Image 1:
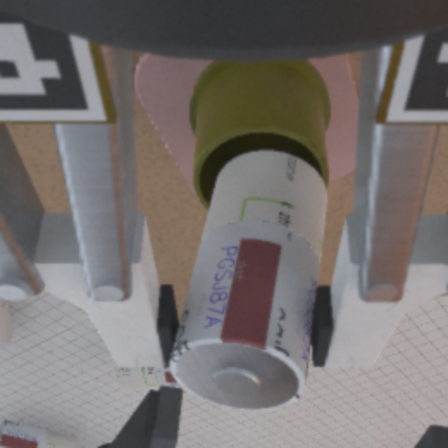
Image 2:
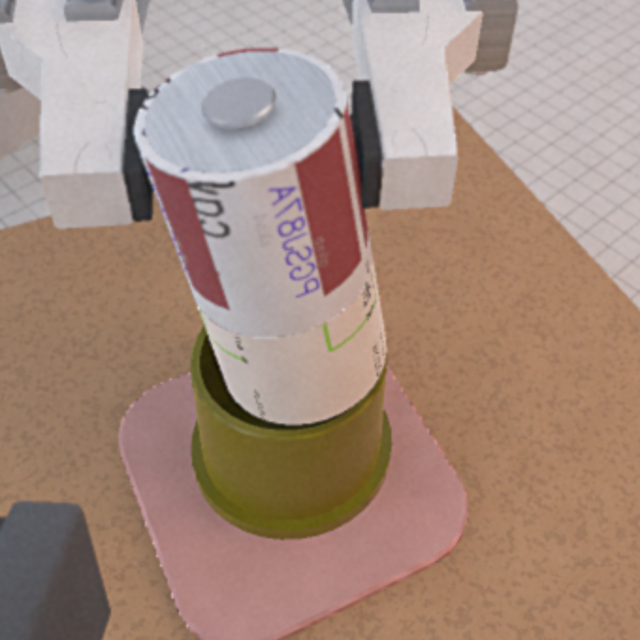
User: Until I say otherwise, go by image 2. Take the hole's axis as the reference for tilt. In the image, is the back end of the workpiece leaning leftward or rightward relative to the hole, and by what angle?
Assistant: Leftward, 8°
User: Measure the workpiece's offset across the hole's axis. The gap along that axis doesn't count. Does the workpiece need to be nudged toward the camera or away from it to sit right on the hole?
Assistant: Away from it
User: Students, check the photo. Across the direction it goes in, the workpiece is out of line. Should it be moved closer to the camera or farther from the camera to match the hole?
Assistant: Farther
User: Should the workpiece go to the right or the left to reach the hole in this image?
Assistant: The left
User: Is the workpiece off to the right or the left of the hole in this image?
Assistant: The right
